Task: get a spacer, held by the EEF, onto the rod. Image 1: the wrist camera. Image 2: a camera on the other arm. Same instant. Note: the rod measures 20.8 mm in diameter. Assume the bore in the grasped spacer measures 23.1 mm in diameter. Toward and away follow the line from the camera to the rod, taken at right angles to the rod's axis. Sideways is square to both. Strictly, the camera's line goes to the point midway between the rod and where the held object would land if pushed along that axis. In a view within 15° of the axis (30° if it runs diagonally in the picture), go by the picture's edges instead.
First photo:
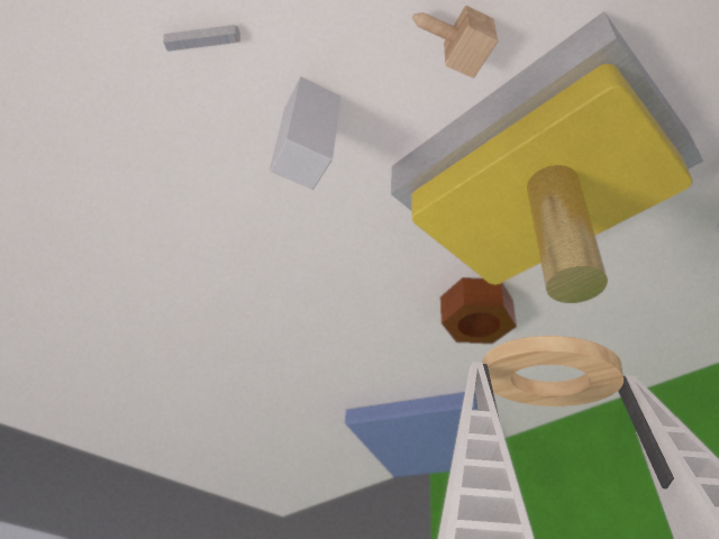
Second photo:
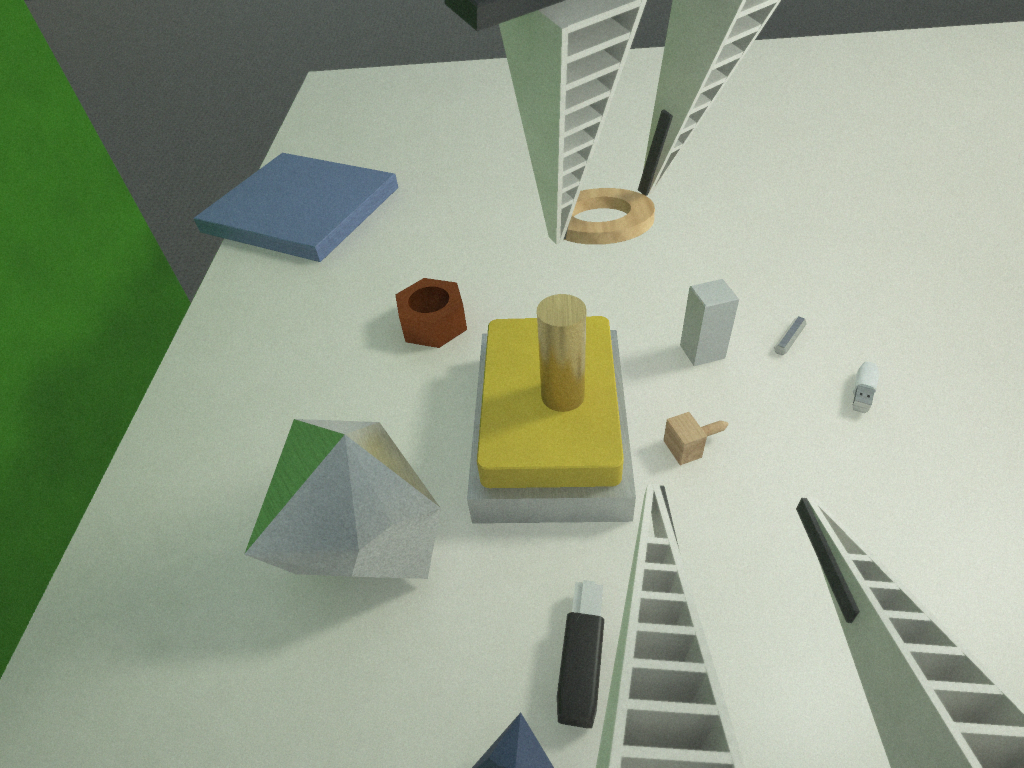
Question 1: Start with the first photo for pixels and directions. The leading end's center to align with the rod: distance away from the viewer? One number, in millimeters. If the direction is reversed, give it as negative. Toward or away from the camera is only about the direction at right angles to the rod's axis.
11.1
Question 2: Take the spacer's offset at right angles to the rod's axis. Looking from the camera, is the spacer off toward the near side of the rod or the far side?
Near side
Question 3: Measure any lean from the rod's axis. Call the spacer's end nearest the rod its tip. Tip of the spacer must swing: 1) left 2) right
1
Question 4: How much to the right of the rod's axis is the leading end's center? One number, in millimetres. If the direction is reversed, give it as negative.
-13.3
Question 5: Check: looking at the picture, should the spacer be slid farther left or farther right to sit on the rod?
Farther right
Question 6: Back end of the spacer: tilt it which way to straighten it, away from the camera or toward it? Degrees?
Toward the camera, 5°
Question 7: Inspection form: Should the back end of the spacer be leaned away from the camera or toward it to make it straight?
The back end should be leaned 5° toward the camera.
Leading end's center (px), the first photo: (549, 366)
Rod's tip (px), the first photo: (576, 285)
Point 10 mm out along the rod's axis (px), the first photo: (581, 307)
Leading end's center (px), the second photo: (600, 220)
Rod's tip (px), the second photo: (561, 309)
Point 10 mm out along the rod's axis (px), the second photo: (561, 290)
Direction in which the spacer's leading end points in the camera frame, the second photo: [0.09, 0.78, 0.61]
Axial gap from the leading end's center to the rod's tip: 37.4 mm
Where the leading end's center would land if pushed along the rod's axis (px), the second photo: (597, 297)
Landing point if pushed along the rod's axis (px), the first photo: (533, 273)
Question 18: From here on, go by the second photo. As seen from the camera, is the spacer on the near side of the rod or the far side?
far
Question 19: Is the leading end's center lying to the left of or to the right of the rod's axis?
Right
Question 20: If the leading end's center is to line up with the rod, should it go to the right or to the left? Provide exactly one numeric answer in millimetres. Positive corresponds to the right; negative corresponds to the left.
-15.2
